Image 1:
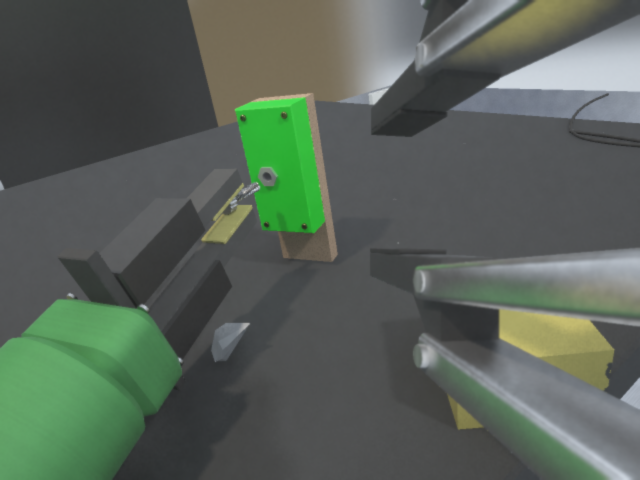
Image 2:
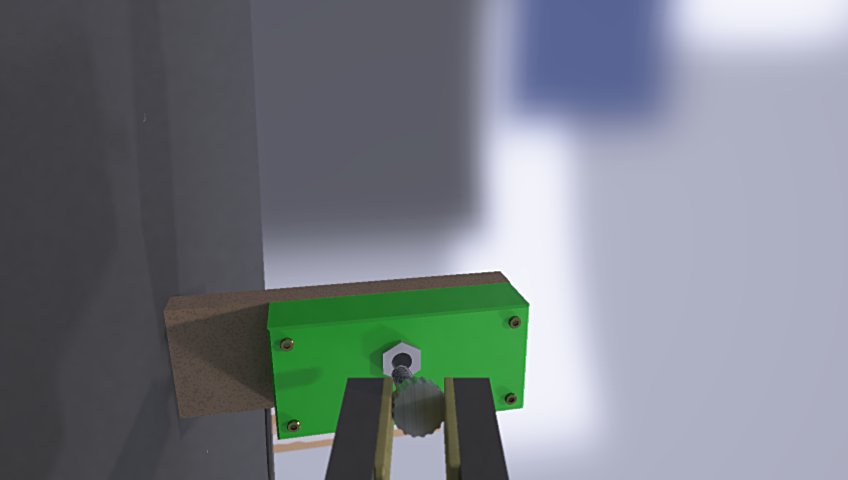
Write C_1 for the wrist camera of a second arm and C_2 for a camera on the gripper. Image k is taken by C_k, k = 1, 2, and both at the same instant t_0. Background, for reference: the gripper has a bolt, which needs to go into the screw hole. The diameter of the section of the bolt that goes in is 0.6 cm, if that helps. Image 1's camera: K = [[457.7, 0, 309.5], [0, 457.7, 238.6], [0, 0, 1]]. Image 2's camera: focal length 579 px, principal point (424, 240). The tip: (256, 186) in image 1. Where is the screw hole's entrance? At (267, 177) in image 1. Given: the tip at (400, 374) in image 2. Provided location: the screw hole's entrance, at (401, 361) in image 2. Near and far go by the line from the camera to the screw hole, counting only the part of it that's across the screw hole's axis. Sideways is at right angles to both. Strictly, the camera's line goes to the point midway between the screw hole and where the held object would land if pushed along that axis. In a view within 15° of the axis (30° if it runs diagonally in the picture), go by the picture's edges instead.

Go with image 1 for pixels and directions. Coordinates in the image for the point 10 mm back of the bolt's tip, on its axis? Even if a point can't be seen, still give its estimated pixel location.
(245, 192)
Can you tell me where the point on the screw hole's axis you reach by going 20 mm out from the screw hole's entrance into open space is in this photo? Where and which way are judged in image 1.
(251, 188)
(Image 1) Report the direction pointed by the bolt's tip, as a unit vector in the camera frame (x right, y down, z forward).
[0.61, -0.43, 0.67]
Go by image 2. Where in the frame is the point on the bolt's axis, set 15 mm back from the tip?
(410, 391)
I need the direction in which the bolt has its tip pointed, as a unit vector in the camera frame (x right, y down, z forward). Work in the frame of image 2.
[-0.21, -0.08, 0.97]
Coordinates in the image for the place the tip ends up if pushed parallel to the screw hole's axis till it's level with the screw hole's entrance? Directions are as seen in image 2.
(395, 357)
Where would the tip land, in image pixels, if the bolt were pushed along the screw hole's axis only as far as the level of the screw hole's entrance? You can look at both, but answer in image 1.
(265, 180)
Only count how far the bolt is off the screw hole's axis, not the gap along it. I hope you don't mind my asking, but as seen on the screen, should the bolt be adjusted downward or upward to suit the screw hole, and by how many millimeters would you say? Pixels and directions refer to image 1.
Upward, 0.9 mm
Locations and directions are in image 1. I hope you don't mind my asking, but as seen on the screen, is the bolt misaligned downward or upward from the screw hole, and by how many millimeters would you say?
Downward, 0.9 mm
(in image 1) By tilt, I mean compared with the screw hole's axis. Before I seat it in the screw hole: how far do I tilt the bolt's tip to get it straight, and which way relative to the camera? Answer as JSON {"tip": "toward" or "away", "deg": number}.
{"tip": "away", "deg": 11}
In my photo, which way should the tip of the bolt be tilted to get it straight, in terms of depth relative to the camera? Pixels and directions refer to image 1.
Away from the camera
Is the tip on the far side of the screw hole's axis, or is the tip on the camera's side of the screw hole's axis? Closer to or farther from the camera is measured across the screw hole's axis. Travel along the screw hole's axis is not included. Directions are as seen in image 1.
Far side
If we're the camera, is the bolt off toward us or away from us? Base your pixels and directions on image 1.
away from us
